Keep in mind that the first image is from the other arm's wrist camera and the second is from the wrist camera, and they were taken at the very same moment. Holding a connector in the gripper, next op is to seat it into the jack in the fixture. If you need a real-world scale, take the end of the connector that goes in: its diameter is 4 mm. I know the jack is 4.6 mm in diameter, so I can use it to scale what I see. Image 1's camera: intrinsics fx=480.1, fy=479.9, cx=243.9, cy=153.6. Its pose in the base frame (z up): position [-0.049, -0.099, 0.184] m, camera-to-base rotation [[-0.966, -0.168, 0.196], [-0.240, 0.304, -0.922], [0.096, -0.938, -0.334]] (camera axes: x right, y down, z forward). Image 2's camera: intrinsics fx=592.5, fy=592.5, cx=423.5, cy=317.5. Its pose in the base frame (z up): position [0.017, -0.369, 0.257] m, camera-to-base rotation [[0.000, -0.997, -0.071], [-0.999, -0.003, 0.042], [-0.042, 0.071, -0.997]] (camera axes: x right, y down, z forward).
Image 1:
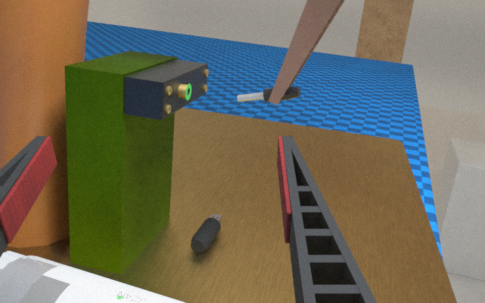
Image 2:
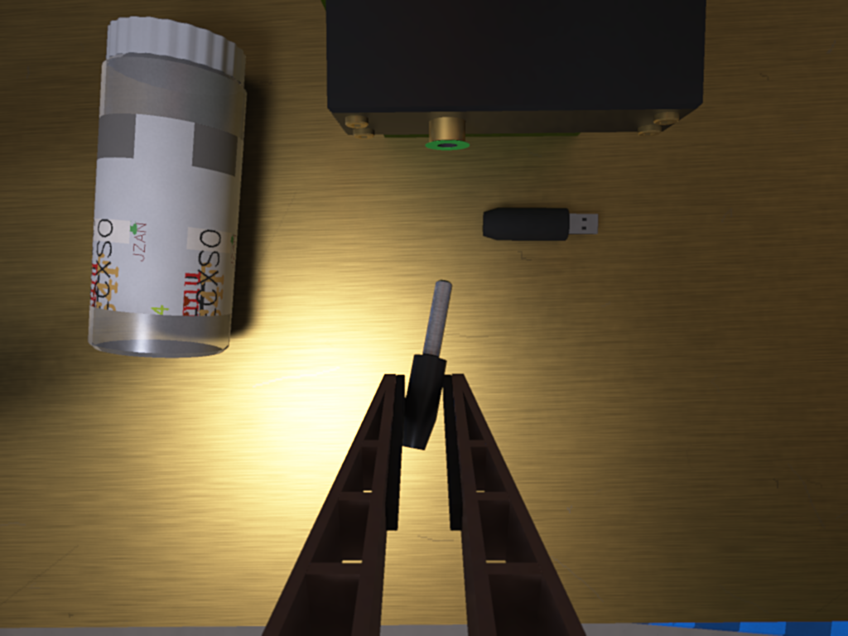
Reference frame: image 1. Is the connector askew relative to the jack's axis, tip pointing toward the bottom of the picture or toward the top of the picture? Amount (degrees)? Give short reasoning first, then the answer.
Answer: Tip at (237, 98)
30 mm back along its center line: (285, 93)
If it were straight, that would be at (287, 106)
The difference has a component of 12.2 px toward the top of the picture
At about 1.77 px/mm, that's 12.2 / 1.77 = 6.9 mm
Its tail end leans asin(6.9 / 30) = 13° that way, so its tip points toward the bottom of the picture
=> 13° down
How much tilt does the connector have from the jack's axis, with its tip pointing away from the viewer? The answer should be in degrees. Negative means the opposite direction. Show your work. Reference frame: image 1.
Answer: If it were straight, the connector would be seen about 77° from end-on
It's seen about 64° from end-on
Its tail end leans 77 - 64 = 13° toward the viewer, so its tip points away from the viewer
=> 13
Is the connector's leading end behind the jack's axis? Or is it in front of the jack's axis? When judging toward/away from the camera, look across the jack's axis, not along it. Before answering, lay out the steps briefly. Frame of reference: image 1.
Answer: Image 1: tip at (237, 98), jack at (188, 92)
Image 2: tip at (444, 281), jack at (447, 145)
Let g be the gap along the axis, d the offset away from image 1's camera, and s the offset downward in image 1
s ≈ -0.5 mm
In image 1 it looks 29.0 mm out along the axis: 0.95 g + 0.33 d = 29.0
In image 2 it looks -0.6 mm across the axis (right is positive): 0.97 d - 0.23 s = -0.6
Solving: g = 30.8 mm, d = -0.7 mm
=> In front
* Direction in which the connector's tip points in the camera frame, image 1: [-0.90, 0.05, 0.44]
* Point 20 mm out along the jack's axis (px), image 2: (447, 234)
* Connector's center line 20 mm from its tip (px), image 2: (428, 366)
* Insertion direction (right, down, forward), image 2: [0.00, -1.00, -0.07]
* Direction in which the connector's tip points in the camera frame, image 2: [0.18, -0.96, 0.20]
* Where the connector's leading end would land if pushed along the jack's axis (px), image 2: (444, 144)
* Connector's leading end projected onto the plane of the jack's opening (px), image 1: (188, 91)
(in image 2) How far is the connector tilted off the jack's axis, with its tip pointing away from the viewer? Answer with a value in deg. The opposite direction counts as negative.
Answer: 16
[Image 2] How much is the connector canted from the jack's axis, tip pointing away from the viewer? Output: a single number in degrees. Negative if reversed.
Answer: 16
